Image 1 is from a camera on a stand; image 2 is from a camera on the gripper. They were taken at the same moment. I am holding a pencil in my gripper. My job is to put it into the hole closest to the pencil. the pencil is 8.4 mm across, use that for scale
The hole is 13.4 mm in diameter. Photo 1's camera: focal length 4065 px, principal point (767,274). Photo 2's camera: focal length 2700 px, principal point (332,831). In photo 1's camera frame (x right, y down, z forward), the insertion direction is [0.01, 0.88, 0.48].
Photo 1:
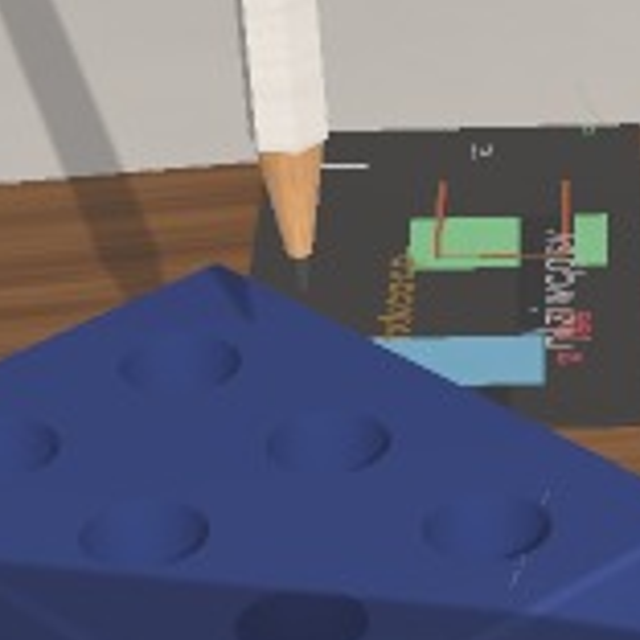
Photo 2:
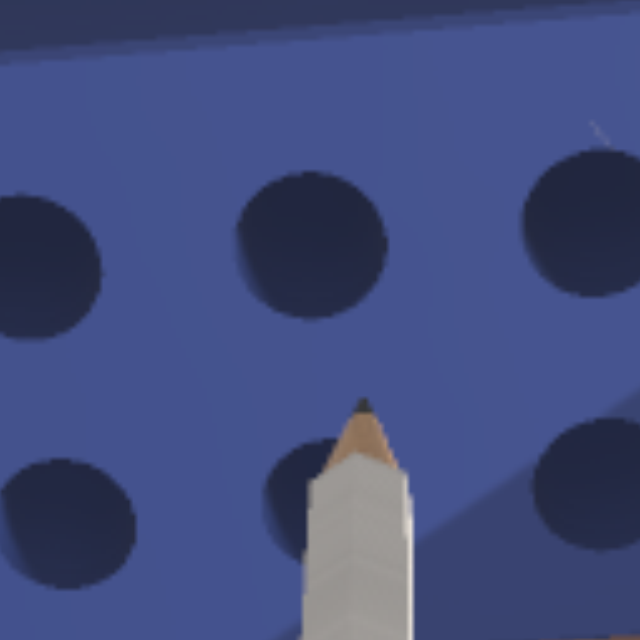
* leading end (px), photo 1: (303,289)

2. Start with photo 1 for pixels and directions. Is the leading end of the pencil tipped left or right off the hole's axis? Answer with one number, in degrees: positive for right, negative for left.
1
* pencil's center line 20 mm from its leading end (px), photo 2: (361,516)
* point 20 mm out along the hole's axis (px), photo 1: (316,278)
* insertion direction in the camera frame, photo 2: [0.00, -0.55, 0.84]

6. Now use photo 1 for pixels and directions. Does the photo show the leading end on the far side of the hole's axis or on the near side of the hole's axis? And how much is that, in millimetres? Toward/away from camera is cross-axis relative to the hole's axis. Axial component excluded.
near side, 6 mm
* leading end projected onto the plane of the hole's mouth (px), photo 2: (361,298)
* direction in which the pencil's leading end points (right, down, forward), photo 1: [0.03, 0.88, 0.47]
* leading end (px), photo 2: (363,403)
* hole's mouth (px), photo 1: (328,442)
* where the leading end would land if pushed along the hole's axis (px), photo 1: (316,474)
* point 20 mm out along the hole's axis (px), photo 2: (308,336)
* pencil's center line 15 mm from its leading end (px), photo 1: (290,159)
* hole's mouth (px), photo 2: (310,246)

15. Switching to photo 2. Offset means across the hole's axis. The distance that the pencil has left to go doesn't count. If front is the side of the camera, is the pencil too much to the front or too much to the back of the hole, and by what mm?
Too much to the back, 5 mm.

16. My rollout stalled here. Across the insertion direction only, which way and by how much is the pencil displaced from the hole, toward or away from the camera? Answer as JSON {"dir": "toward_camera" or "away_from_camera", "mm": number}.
{"dir": "away_from_camera", "mm": 5}

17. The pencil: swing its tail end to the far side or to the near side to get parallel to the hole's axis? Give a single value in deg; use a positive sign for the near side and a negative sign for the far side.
1
